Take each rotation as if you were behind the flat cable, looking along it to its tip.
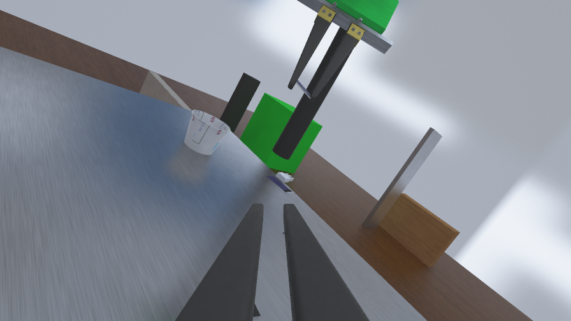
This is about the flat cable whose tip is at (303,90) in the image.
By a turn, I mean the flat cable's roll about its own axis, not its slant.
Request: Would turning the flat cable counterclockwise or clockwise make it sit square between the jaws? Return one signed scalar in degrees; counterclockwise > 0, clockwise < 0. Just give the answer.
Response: -18
